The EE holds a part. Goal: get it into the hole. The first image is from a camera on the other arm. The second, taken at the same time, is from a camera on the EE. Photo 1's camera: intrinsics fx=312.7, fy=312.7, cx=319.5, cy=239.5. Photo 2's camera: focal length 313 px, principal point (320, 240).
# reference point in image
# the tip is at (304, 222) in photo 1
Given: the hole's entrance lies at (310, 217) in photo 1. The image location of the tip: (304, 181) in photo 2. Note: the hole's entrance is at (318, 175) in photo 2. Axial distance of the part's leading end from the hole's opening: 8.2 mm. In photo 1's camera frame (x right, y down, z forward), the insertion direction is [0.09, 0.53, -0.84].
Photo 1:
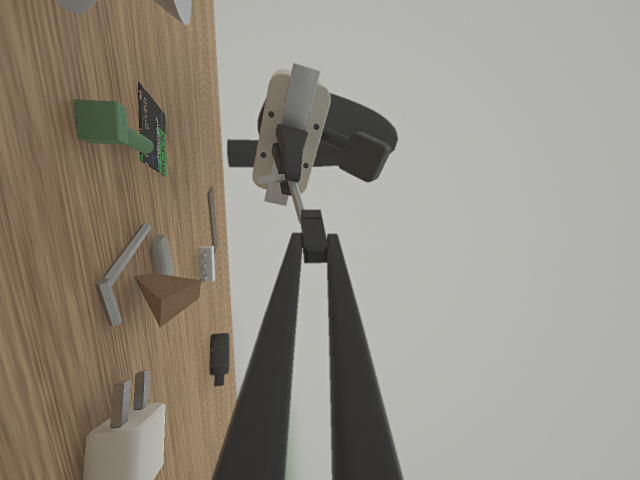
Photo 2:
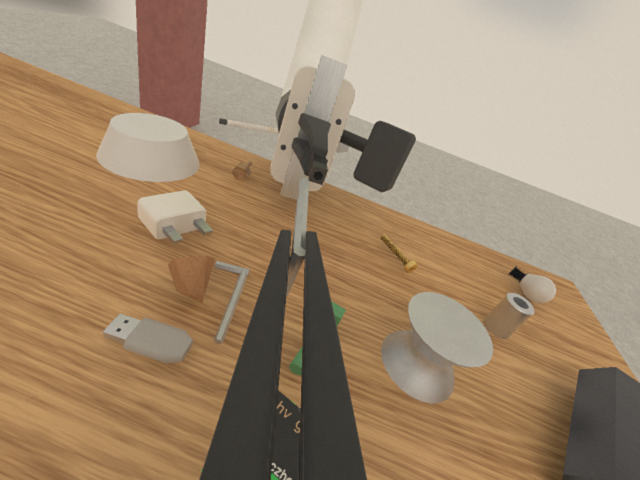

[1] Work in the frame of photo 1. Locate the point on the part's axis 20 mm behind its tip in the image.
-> (298, 203)
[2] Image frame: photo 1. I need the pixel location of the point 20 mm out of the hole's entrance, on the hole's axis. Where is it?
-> (307, 197)
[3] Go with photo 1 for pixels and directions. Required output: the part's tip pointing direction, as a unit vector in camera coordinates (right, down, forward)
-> [0.19, 0.53, -0.83]
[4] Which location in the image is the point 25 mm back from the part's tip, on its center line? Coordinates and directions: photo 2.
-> (301, 209)
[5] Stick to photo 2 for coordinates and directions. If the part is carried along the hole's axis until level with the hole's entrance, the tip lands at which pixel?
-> (304, 175)
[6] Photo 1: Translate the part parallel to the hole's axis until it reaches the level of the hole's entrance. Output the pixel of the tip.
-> (305, 231)
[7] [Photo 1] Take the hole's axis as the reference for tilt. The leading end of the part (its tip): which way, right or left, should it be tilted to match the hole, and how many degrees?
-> Left, 6°
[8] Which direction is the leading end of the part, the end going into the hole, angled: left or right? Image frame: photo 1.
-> right
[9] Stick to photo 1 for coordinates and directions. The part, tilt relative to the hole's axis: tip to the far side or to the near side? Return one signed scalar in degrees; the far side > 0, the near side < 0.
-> 1
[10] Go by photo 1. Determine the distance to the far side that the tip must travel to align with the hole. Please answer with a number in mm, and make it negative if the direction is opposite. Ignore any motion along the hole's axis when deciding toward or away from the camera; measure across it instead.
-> -6.5
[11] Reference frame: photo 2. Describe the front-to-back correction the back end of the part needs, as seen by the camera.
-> Leaning toward the camera
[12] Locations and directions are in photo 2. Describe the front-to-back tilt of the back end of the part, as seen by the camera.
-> Leaning away from the camera
